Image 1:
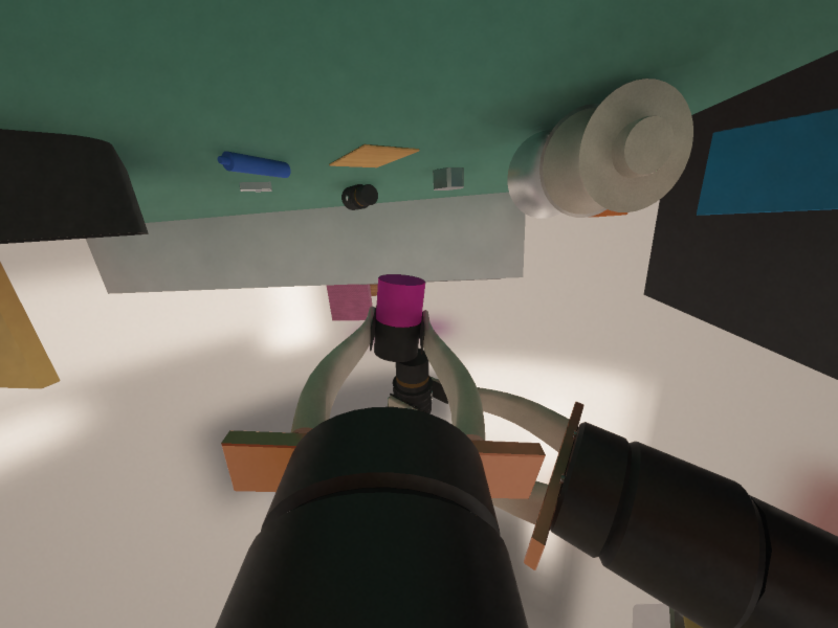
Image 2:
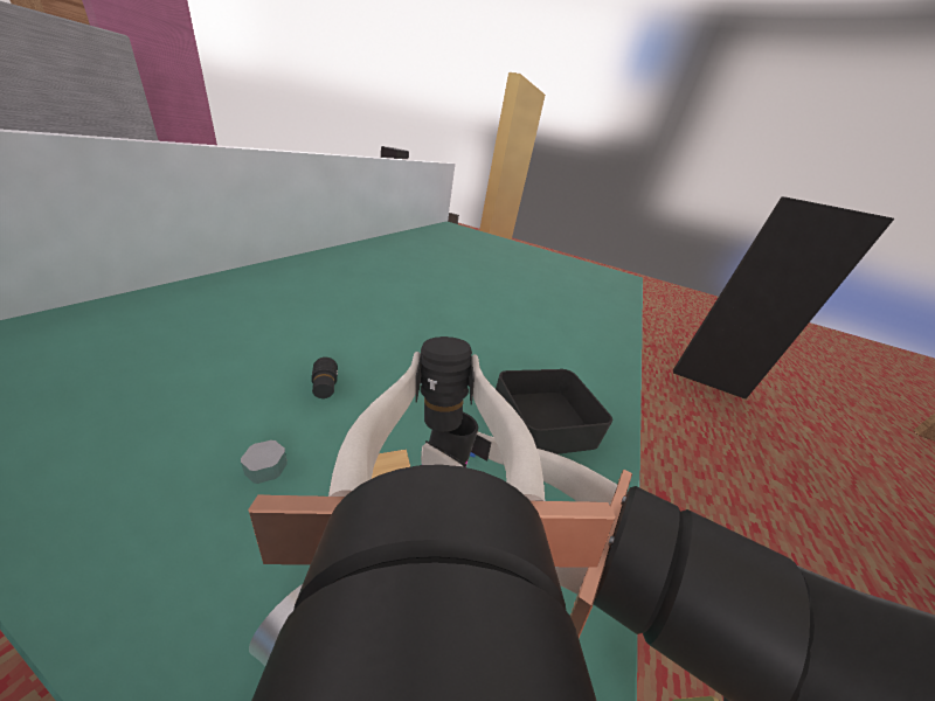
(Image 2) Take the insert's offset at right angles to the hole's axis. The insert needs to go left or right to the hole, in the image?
Right
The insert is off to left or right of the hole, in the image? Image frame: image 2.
Left
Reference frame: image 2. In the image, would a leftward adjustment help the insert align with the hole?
No
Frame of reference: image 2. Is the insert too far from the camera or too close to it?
Too close to the camera, by 8.8 mm.
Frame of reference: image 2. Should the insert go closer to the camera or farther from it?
Farther
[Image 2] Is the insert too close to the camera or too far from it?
Too close
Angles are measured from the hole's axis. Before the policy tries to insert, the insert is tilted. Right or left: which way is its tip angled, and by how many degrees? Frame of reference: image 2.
Right, 10 degrees
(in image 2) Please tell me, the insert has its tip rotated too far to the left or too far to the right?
Too far to the right.
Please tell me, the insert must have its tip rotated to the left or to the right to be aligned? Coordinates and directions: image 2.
To the left.
